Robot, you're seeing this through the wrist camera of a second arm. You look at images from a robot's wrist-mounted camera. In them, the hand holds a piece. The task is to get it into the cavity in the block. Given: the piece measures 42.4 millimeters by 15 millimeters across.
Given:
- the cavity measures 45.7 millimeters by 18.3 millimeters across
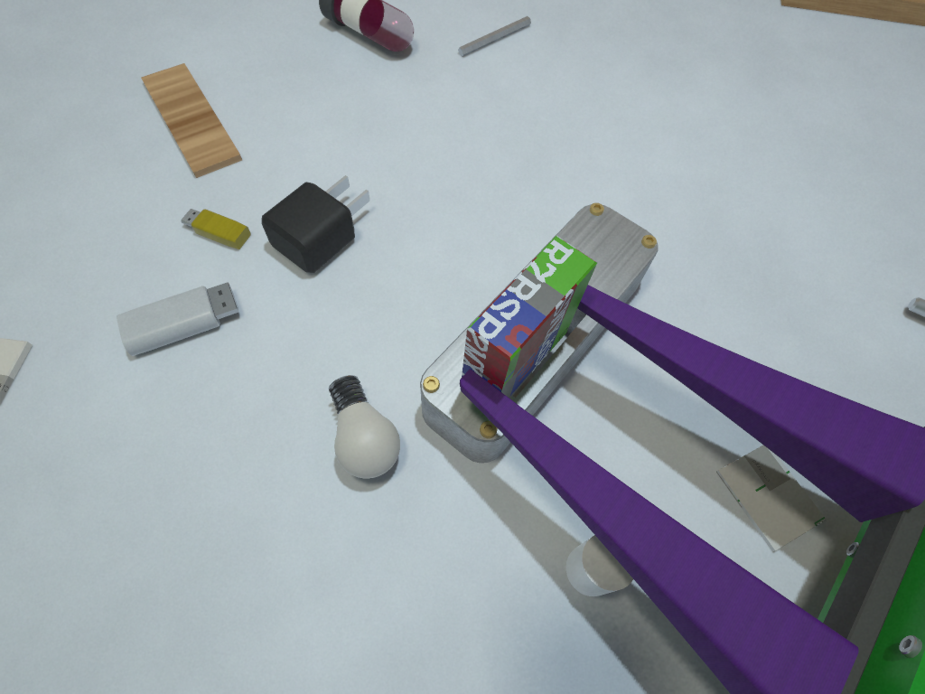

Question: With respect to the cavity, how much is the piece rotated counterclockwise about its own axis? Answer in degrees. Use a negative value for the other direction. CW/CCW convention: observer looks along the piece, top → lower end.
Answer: 0

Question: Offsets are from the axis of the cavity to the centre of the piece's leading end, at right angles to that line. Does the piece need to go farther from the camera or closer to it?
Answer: Farther from the camera, by 11.4 mm.

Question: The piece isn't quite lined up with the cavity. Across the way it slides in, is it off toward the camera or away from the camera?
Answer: toward

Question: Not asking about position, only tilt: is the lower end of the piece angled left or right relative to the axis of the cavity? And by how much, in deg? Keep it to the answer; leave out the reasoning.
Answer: 1 degree left

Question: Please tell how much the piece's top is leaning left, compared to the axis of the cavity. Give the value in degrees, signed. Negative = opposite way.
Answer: -1

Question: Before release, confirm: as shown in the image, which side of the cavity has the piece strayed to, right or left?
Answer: Left

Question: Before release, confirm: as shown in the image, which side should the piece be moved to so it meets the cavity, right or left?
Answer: Right
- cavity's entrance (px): (533, 338)
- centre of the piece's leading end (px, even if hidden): (514, 361)
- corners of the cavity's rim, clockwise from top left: (549, 285), (589, 311), (515, 397), (474, 366)
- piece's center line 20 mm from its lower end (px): (522, 335)
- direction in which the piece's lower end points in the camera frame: [-0.05, 0.44, 0.89]

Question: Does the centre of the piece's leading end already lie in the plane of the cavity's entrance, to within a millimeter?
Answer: yes
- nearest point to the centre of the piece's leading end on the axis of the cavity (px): (533, 337)
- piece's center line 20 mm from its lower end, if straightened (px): (521, 334)
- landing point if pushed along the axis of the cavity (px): (514, 361)
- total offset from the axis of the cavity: 12.1 mm
